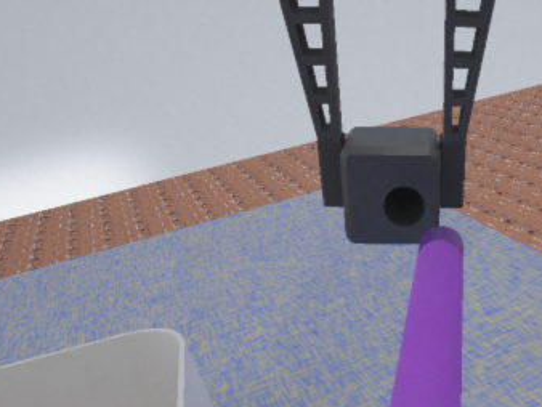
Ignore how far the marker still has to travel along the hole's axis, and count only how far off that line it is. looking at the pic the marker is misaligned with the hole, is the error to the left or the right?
to the right
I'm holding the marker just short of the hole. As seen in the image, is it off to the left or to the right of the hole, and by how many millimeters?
To the right, 12 mm
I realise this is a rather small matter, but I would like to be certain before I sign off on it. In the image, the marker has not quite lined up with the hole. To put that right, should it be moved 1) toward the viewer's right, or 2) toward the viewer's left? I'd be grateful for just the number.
2
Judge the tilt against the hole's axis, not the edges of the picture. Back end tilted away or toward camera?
toward
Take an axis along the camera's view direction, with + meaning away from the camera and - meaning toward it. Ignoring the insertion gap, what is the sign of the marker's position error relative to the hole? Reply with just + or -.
+
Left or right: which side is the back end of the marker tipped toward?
Left
